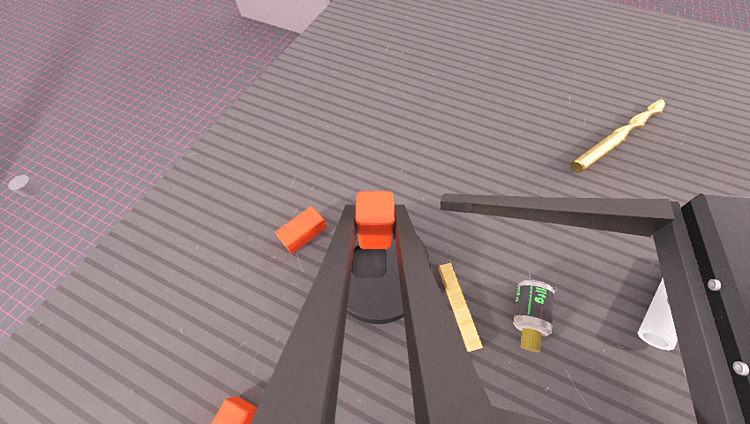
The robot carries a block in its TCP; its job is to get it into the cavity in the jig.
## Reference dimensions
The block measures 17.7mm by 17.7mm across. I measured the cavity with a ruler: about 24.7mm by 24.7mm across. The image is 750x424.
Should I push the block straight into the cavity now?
No. Tilt the block's rear end 2 deg to the far side, pivoting on its bottom. Shift the block 4.2 mm left. Then slide it straight in.

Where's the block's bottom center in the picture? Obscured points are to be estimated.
(375, 234)

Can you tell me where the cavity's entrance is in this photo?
(369, 261)

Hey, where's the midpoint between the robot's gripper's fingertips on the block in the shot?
(374, 212)

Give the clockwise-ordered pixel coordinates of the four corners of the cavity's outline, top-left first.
(352, 244), (386, 245), (386, 278), (351, 278)

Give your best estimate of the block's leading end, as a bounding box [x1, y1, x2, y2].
[360, 221, 389, 248]

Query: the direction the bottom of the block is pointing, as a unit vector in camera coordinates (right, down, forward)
[0.00, 0.43, 0.90]

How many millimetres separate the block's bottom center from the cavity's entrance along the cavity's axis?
47.8 mm

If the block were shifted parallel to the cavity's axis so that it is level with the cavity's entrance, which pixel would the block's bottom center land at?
(375, 260)

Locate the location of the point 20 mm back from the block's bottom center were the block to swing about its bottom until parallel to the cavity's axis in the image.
(374, 219)
